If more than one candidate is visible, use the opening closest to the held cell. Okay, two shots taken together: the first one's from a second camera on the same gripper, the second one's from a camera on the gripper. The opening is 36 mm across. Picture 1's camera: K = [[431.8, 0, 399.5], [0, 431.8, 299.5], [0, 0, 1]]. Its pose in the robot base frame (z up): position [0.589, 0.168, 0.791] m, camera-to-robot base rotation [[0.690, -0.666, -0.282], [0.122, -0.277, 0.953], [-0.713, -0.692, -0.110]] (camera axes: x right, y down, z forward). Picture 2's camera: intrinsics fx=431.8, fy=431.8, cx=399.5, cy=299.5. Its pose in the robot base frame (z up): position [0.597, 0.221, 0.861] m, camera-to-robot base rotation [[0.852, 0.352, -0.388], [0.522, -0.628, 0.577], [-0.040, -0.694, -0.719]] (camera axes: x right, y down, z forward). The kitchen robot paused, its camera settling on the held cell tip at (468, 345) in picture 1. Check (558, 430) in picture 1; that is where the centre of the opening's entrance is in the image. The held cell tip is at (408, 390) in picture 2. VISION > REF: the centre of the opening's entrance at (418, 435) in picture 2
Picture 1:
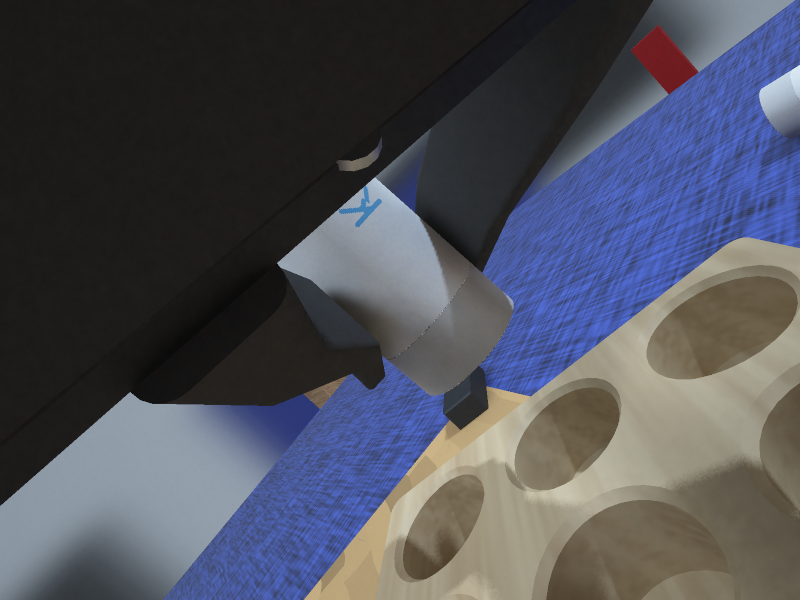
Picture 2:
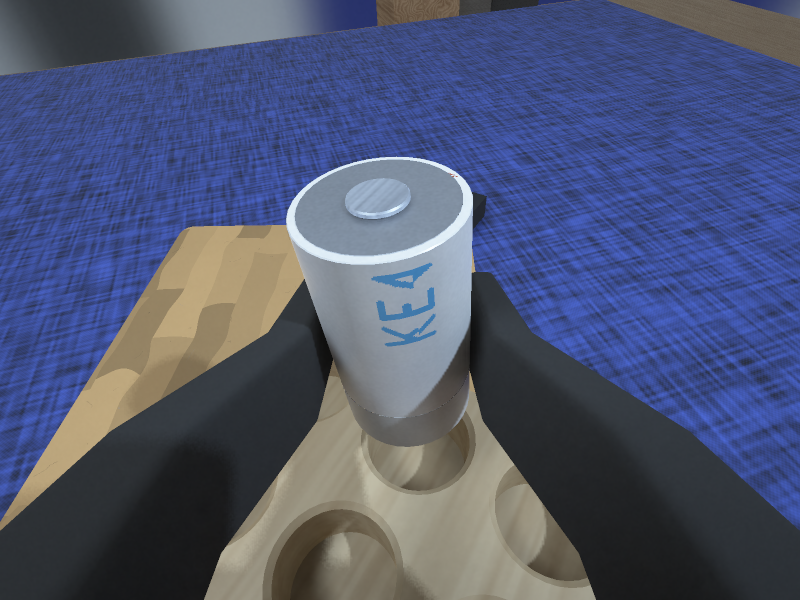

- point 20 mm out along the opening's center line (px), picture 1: (510, 384)
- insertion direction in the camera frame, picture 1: [0.71, 0.69, 0.11]
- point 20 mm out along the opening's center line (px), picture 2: (417, 406)
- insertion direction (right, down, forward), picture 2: [0.04, 0.69, 0.72]
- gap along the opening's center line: 38.4 mm
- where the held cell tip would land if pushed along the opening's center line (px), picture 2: (411, 451)
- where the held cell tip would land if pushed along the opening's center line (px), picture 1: (566, 441)
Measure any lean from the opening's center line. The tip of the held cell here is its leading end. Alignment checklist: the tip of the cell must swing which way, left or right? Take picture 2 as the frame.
left
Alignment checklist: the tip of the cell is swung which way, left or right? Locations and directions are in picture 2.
right
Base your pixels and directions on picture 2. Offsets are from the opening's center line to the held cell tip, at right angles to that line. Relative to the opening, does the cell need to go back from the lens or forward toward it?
Back from the lens, 5.8 mm.
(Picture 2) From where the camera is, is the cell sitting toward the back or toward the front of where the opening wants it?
front
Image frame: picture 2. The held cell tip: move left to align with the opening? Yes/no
no
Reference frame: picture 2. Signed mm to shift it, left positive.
-2.4 mm
